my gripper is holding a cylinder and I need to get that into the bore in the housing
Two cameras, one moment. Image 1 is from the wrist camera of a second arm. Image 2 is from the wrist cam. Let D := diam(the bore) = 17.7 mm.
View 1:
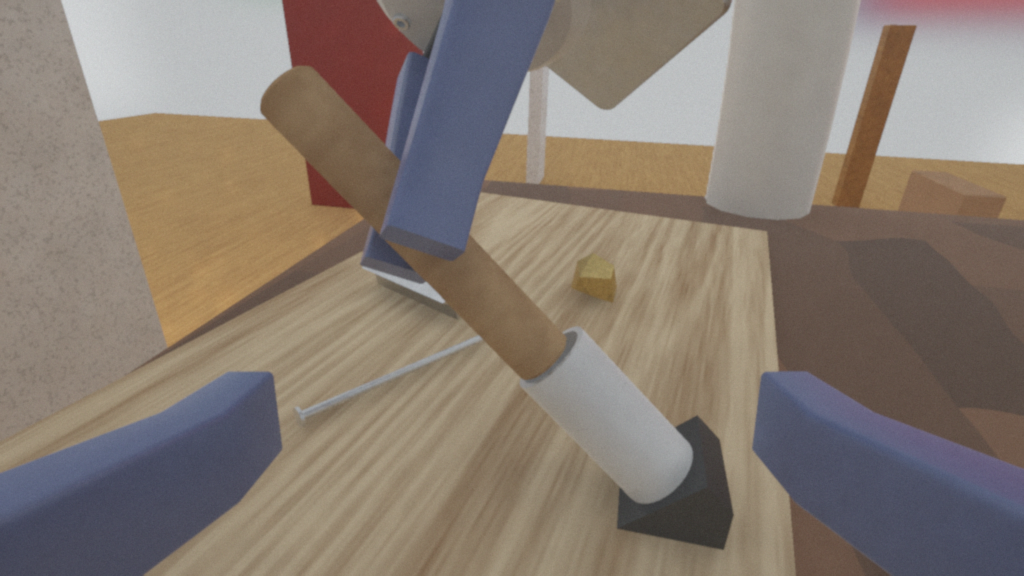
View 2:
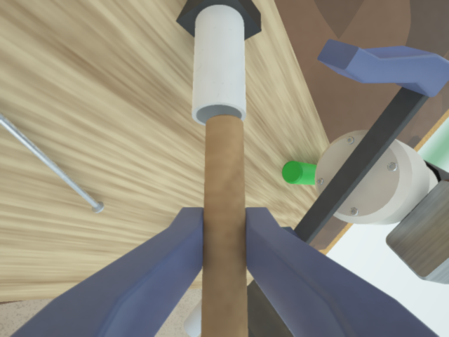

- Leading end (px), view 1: (545, 359)
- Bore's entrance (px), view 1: (550, 356)
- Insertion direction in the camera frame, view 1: [0.68, 0.72, 0.17]
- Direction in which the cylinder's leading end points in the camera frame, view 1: [0.68, 0.72, 0.17]
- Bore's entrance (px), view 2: (218, 116)
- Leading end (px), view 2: (224, 121)
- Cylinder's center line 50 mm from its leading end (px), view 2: (224, 255)
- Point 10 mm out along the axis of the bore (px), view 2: (218, 140)
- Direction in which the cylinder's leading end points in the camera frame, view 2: [0.00, -0.96, 0.27]
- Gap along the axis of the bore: 1.1 mm
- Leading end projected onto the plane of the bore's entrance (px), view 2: (224, 119)
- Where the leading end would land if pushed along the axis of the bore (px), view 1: (549, 363)
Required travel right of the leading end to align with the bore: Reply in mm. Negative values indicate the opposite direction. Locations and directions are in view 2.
-2.2
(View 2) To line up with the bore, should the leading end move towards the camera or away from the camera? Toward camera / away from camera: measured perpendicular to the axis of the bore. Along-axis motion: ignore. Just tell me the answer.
Towards
